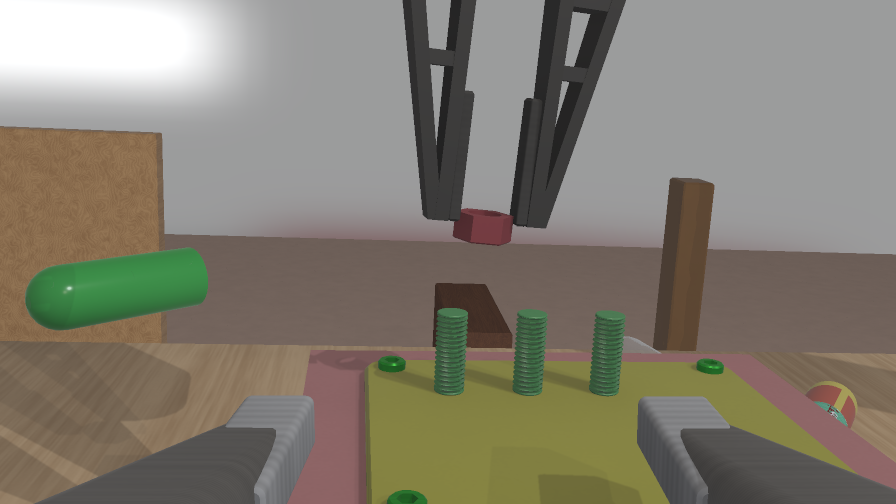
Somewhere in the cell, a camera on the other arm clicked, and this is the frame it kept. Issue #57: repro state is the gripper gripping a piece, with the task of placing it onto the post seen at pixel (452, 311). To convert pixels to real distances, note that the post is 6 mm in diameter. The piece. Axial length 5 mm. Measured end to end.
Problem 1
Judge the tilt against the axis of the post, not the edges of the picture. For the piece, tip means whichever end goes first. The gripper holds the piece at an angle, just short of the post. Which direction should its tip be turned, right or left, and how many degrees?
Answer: Right, 4 degrees

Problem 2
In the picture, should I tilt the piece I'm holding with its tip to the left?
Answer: No

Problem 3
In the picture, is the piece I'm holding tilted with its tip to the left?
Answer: Yes

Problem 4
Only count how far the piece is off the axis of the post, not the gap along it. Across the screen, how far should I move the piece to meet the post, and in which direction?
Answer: 4.7 mm to the left

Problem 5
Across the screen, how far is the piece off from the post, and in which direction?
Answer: 4.7 mm to the right

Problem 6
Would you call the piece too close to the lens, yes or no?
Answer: No
